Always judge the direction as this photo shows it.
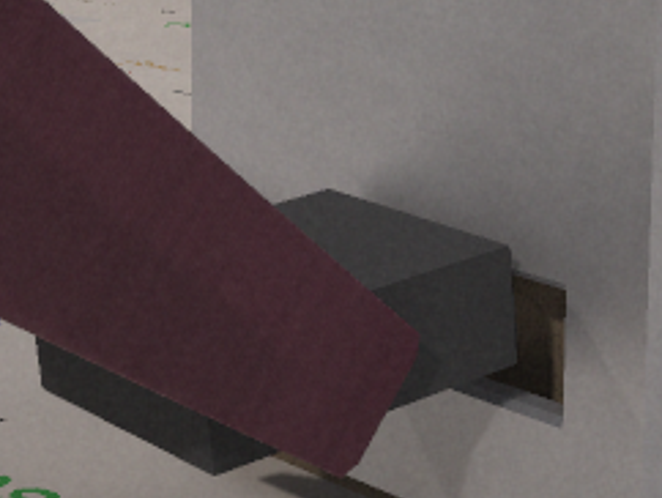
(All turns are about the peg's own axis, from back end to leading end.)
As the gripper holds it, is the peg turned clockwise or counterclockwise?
counterclockwise
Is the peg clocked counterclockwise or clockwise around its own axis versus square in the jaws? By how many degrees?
counterclockwise, 5°
